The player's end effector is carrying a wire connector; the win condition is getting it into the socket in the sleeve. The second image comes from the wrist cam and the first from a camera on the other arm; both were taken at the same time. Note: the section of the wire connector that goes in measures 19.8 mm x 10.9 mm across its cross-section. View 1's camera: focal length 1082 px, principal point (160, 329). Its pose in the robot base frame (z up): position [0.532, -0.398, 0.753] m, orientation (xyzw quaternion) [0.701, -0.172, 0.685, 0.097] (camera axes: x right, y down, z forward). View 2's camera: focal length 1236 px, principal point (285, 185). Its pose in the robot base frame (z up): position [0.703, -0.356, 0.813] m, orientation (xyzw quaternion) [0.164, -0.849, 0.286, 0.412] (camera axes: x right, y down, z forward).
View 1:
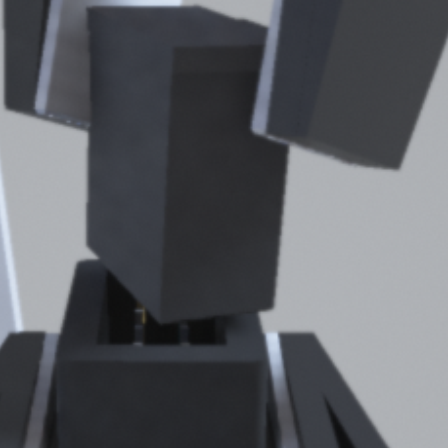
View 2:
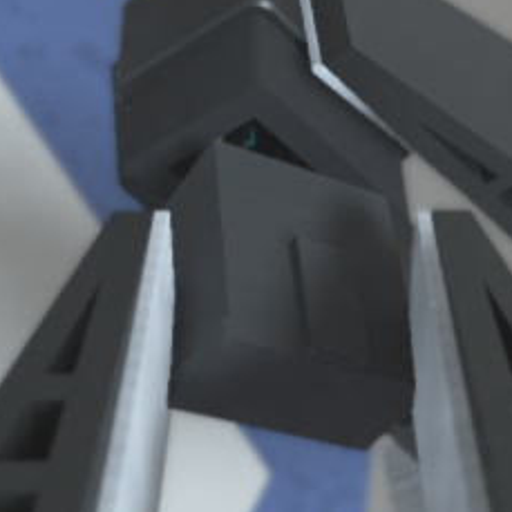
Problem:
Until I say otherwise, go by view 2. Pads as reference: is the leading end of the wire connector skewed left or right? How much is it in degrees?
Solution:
6° left

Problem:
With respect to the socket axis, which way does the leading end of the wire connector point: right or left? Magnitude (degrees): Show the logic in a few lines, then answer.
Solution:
Leading end at (274, 200)
20 mm back along its center line: (296, 366)
If it were straight, that would be at (283, 367)
The difference has a component of 13.0 px right
At about 11.16 px/mm, that's 13.0 / 11.16 = 1.2 mm
Its back end leans asin(1.2 / 20) = 3° that way, so its leading end points left
=> 3° left

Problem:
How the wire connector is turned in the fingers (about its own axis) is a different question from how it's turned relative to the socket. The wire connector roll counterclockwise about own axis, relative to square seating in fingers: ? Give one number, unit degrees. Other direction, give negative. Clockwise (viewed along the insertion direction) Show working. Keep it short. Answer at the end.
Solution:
Across its leading end, its midline runs from (187, 172) to (356, 226)
Square in the fingers, that would run from (176, 208) to (372, 192)
So it's rolled about 31° clockwise
=> -31

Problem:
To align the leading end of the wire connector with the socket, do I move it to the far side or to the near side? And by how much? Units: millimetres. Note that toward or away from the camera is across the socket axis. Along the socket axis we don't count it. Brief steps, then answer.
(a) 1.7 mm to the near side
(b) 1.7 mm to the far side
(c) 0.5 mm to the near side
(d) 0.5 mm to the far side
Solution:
View 2: leading end at (274, 200), socket at (272, 195)
View 1: leading end at (173, 278), socket at (161, 303)
Let g be the gap along the axis, d the offset away from view 2's camera, and s the offset to the right in view 2
s ≈ 0.2 mm
In view 2 it looks 0.4 mm out along the axis: 0.75 g + 0.67 d = 0.4
In view 1 it looks 2.4 mm out along the axis: 0.94 g - 0.29 d - 0.21 s = 2.4
Solving: g = 2.1 mm, d = -1.7 mm
=> b

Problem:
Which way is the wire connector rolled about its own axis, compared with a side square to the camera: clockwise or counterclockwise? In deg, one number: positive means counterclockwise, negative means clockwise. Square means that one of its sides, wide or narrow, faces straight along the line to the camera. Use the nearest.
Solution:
-35

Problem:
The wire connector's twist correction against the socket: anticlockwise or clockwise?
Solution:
The twist correction is clockwise.
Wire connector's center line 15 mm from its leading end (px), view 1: (182, 120)
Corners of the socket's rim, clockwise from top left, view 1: (107, 269), (216, 269), (227, 345), (96, 345)
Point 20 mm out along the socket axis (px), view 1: (162, 88)
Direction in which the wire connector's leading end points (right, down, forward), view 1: [-0.04, 0.91, 0.41]
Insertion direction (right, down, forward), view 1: [0.00, 0.93, 0.37]
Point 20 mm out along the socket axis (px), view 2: (280, 358)
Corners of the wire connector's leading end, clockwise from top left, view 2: (213, 136), (385, 194), (328, 256), (161, 206)
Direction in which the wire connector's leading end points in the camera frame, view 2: [-0.10, -0.74, 0.66]
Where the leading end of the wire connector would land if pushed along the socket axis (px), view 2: (274, 184)
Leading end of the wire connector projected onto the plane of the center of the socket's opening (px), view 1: (173, 299)

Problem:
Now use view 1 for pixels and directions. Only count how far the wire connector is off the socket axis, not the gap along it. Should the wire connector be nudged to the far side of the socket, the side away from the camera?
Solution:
No

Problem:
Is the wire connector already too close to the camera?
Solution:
No
